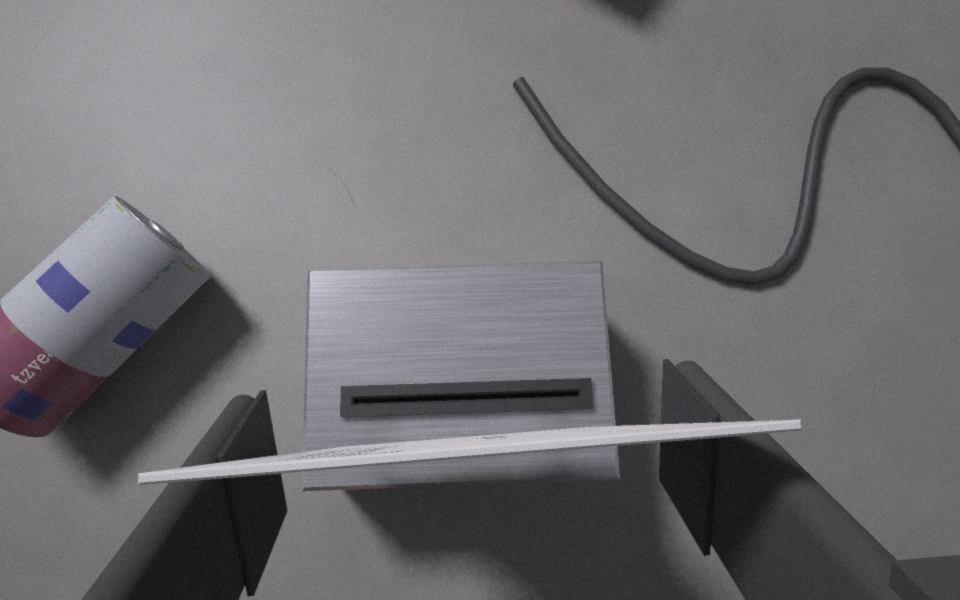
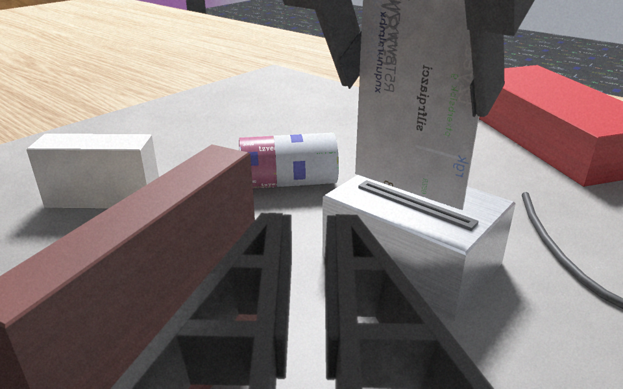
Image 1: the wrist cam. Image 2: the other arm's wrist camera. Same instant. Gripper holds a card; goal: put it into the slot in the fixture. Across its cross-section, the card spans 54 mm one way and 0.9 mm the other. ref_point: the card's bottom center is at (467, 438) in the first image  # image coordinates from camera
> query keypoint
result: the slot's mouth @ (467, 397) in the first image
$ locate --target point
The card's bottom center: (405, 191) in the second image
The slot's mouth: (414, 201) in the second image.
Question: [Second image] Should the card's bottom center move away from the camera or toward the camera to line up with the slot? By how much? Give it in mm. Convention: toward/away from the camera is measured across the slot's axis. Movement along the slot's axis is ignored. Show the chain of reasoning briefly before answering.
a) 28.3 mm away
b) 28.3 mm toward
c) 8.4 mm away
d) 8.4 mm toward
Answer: Bottom at (405, 191), slot at (414, 201)
Gap along the axis ≈ 10.1 mm
Pushed straight in, it lands at (403, 210)
Its miss has a component of 9.2 px toward the camera
Scale that way ≈ 1.09 px/mm
Offset = 9.2 / 1.09 = 8.4 mm
=> c
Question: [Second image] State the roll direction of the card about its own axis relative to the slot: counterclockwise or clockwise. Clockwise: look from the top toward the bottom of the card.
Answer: Counterclockwise
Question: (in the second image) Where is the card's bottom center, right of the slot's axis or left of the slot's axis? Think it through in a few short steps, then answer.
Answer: Bottom at (405, 191), slot at (414, 201)
Gap along the axis ≈ 10.1 mm
Pushed straight in, it lands at (403, 210)
Its miss has a component of 10.0 px left
Scale that way ≈ 2.18 px/mm
Offset = 10.0 / 2.18 = 4.6 mm
=> Left
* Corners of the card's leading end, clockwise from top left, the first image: (350, 446), (582, 427), (583, 431), (350, 450)
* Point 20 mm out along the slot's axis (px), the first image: (467, 391)
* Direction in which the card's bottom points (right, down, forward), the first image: [-0.03, 0.21, 0.98]
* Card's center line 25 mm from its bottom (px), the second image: (411, 140)
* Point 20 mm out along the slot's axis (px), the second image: (419, 164)
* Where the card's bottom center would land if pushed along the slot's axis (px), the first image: (467, 438)
